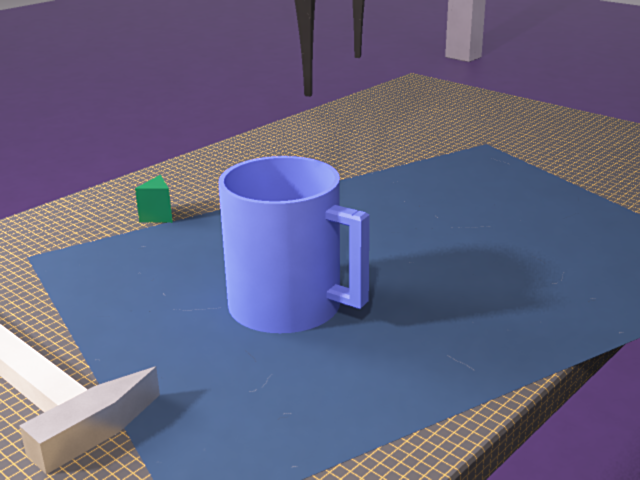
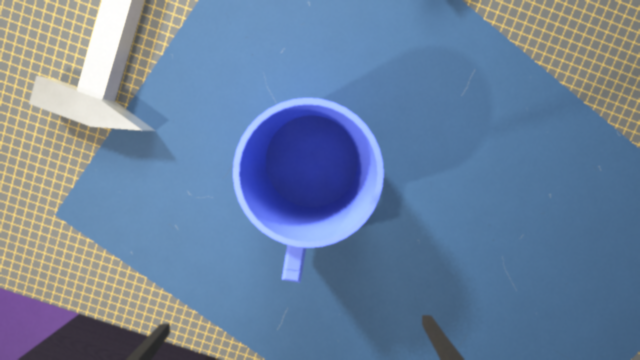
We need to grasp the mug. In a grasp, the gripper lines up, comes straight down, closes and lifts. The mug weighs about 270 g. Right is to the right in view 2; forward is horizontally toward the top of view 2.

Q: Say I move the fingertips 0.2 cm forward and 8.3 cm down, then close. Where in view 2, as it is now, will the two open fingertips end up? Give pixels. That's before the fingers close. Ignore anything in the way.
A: (229, 246) and (379, 241)

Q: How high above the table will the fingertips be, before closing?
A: 9.9 cm

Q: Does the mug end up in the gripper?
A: No

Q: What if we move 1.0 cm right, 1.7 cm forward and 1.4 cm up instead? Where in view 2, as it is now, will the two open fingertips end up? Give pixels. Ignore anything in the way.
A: (179, 299) and (469, 290)

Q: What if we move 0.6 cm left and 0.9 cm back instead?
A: (155, 351) and (405, 343)

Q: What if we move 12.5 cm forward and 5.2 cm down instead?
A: (203, 8) and (398, 2)

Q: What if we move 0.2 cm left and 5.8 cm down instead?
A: (214, 266) and (385, 260)
